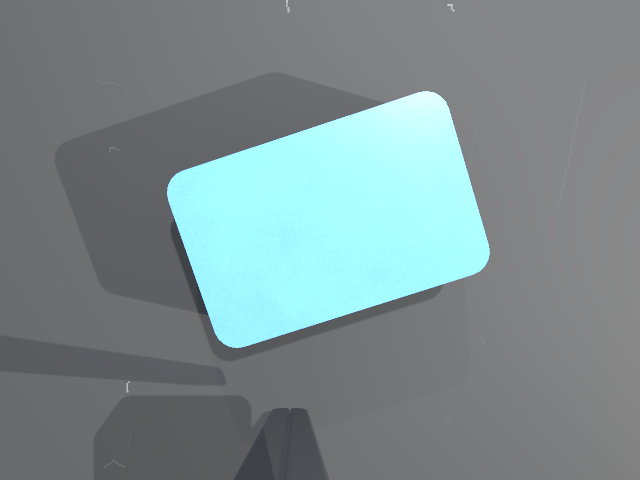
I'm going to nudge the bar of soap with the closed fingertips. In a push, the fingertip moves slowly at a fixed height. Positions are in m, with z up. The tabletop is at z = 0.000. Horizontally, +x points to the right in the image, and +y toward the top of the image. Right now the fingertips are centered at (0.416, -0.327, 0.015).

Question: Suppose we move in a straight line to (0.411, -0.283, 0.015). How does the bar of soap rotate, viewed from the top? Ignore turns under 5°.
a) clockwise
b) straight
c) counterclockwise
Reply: a
